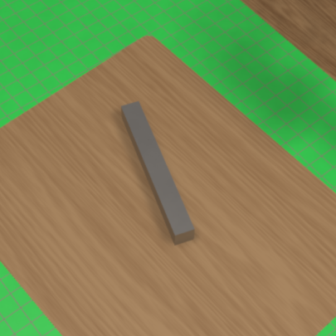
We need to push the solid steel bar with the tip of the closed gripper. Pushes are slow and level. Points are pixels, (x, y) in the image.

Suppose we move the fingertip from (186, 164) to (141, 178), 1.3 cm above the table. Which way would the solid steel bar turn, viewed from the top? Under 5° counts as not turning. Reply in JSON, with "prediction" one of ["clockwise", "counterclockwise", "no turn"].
{"prediction": "clockwise"}
